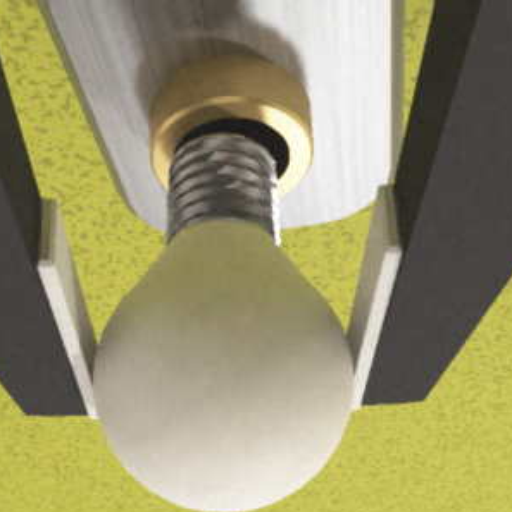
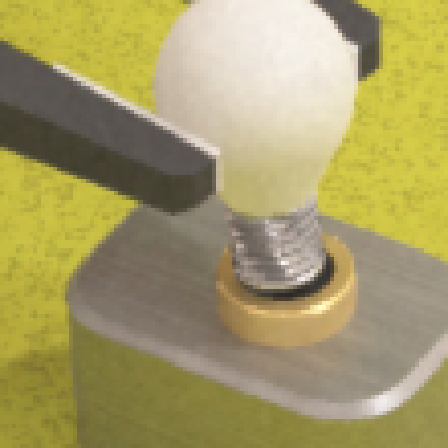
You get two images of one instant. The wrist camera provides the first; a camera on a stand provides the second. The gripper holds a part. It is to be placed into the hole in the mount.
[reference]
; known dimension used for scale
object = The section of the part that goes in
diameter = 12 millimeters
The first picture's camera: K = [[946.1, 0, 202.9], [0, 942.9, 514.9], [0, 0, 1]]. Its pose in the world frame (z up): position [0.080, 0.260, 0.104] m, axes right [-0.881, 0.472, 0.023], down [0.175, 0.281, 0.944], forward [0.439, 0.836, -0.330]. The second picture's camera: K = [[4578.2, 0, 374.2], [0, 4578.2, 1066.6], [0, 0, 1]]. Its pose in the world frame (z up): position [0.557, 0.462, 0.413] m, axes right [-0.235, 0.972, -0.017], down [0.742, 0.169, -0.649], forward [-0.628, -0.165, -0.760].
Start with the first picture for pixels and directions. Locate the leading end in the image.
(222, 172)
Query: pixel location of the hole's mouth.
(231, 160)
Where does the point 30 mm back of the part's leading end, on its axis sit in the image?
(223, 412)
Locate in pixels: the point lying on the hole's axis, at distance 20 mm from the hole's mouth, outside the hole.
(238, 320)
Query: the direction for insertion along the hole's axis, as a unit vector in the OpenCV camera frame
[-0.02, -0.94, 0.33]
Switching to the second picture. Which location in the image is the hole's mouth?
(285, 268)
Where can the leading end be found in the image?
(279, 263)
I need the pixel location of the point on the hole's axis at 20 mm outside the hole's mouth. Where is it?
(280, 143)
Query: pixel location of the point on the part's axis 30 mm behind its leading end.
(251, 67)
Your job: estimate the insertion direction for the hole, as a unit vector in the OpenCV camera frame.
[0.02, 0.65, 0.76]
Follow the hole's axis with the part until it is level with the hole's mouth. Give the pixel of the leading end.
(279, 272)
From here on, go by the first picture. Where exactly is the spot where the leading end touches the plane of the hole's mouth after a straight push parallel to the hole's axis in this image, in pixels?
(221, 160)
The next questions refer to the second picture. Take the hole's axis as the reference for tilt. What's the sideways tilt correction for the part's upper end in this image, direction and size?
Right, 5°
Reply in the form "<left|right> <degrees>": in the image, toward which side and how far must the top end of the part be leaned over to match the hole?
right 5
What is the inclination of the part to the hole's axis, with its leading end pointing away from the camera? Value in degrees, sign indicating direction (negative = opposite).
-2
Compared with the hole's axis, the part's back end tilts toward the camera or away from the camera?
away
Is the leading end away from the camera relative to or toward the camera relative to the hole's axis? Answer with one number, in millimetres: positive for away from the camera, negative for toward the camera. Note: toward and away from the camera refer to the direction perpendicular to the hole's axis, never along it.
-0.8
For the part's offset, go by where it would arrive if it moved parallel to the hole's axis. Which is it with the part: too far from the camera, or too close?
Too close to the camera, 0.8 mm.
